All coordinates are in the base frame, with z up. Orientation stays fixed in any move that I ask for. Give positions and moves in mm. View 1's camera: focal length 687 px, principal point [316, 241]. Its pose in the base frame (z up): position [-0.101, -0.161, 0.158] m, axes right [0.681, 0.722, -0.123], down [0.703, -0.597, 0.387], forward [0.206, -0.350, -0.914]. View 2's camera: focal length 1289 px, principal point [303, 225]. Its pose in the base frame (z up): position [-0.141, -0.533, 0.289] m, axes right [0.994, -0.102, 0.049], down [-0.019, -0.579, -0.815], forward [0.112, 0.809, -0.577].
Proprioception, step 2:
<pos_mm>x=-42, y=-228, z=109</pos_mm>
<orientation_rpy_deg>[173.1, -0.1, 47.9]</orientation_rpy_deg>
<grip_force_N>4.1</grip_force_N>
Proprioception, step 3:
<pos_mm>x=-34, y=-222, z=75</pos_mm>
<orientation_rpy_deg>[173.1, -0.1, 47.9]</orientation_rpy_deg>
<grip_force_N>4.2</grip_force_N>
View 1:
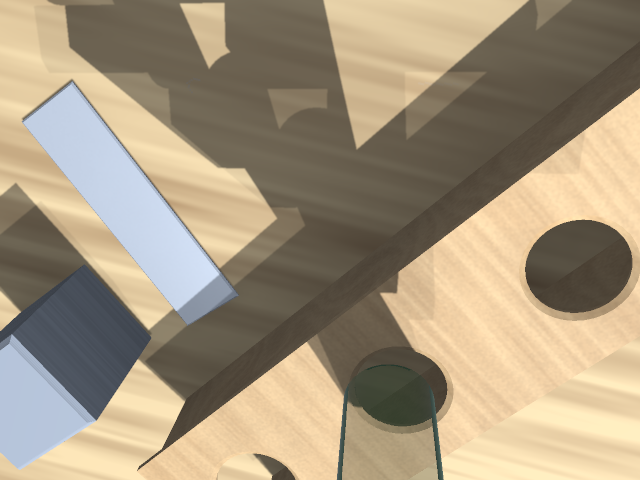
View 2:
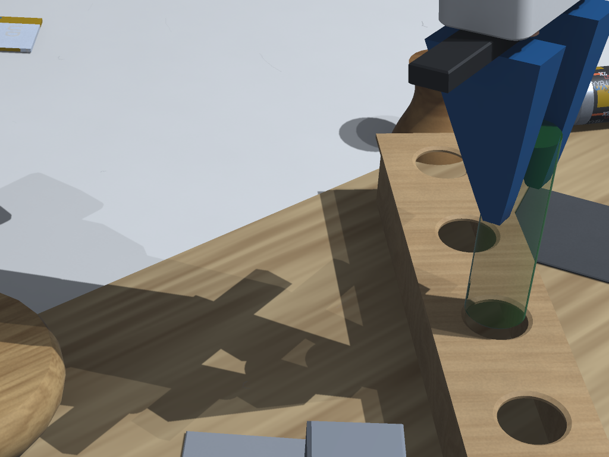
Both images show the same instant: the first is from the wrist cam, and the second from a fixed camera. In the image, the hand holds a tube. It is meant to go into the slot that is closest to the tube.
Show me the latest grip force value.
4.2 N

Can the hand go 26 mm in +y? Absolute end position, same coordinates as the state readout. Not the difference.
x=-34, y=-196, z=75

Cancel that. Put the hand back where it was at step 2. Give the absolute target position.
x=-42, y=-228, z=109
